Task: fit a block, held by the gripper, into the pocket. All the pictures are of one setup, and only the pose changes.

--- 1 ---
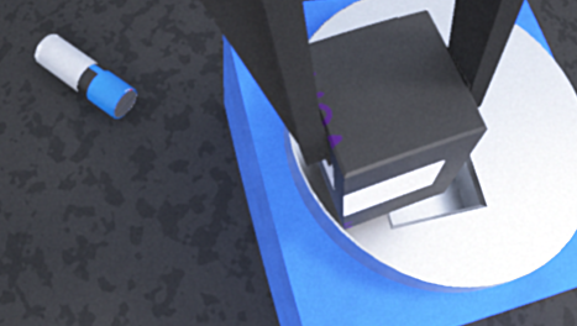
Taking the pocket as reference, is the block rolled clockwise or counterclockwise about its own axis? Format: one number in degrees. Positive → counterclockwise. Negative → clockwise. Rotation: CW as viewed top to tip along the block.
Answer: +5.2

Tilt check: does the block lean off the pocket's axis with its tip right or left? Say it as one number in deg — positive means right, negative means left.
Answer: +10.9

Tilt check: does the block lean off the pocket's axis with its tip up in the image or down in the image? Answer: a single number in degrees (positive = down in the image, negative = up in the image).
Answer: -3.4
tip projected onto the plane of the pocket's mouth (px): (365,176)
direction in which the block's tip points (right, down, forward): [-0.04, 0.11, 0.99]
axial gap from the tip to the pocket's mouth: 12.1 mm

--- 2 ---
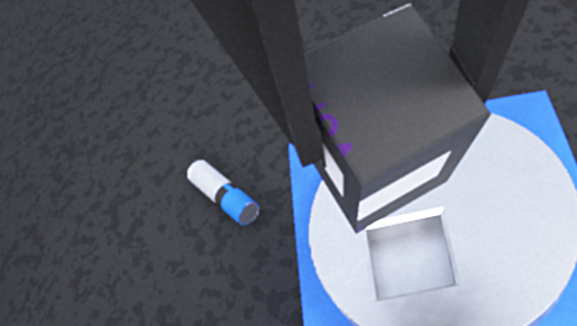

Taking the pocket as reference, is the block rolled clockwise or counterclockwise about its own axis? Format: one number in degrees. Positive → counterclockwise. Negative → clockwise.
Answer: +22.1

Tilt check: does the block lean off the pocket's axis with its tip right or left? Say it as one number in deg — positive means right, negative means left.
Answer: -8.9

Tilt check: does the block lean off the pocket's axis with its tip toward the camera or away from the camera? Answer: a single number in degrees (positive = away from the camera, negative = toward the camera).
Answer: +19.0
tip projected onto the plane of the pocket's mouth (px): (403,256)
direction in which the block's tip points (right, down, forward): [-0.04, 0.11, 0.99]
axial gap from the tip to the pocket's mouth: 70.6 mm
